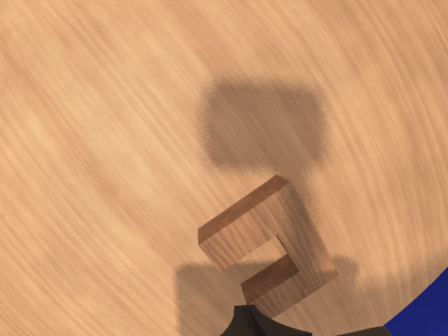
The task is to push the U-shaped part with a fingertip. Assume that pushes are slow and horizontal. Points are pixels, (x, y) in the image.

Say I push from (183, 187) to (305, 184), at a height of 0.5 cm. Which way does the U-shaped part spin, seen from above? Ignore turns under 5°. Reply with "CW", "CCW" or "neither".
CW
